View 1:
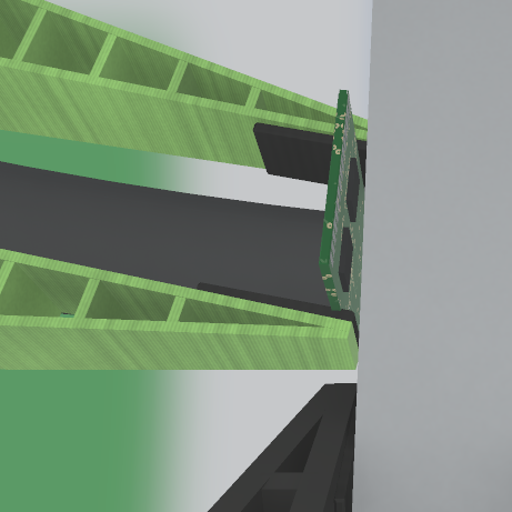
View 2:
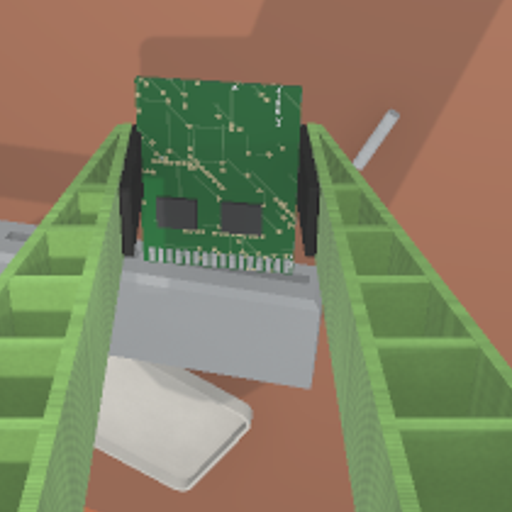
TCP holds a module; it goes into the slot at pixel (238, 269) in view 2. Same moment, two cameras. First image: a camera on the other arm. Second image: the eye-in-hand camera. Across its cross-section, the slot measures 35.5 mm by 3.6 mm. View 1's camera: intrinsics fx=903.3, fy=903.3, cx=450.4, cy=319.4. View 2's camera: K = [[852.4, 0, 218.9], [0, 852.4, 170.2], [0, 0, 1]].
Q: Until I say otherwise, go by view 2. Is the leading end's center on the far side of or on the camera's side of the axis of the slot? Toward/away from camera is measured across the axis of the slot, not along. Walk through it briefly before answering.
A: View 2: leading end at (217, 266), slot at (238, 269)
View 1: leading end at (334, 172), slot at (451, 114)
Let g be the gap along the axis, d the offset away from view 2's camera, and s the offset to the right in view 2
s ≈ -4.9 mm
In view 2 it looks 0.5 mm out along the axis: 0.82 g + 0.57 d + 0.01 s = 0.5
In view 1 it looks -18.9 mm across the axis (right is positive): 0.99 d + 0.16 s = -18.9
Solving: g = 13.4 mm, d = -18.3 mm
Answer: camera's side
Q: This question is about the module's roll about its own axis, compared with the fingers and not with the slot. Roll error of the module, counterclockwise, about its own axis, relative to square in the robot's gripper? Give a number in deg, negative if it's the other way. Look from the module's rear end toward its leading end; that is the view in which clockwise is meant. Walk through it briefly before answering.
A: Across its leading end, its midline runs from (144, 259) to (293, 273)
Square in the fingers, that would run from (142, 266) to (293, 266)
So it's rolled about 9° clockwise
Answer: -9
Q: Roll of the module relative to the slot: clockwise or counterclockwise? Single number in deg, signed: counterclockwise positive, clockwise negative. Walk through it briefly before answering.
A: Across its leading end, its midline runs from (144, 259) to (293, 273)
Matched to the slot, that would run from (145, 257) to (292, 274)
So it's rolled about 2° counterclockwise
Answer: 2
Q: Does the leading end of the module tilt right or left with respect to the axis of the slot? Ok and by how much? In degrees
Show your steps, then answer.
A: Leading end at (217, 266)
30 mm back along its center line: (217, 145)
If it were straight, that would be at (223, 145)
The difference has a component of 5.7 px left
At about 4.87 px/mm, that's 5.7 / 4.87 = 1.2 mm
Its rear end leans asin(1.2 / 30) = 2° that way, so its leading end points right
Answer: 2° right
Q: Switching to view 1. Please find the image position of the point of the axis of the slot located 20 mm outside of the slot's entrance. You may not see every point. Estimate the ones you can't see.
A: (451, 183)
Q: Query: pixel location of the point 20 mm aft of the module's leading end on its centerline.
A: (346, 233)
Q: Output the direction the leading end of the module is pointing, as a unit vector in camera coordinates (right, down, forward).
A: [0.00, -0.41, -0.91]
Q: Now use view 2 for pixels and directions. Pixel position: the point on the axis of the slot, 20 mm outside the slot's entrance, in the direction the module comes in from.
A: (242, 200)
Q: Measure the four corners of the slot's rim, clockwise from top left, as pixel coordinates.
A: (171, 255), (310, 276), (308, 284), (167, 263)
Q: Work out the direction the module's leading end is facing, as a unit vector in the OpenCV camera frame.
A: [0.00, 0.88, 0.47]
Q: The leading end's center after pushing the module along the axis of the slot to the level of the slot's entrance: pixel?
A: (215, 314)
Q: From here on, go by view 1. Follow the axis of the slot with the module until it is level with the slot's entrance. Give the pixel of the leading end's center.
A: (323, 124)
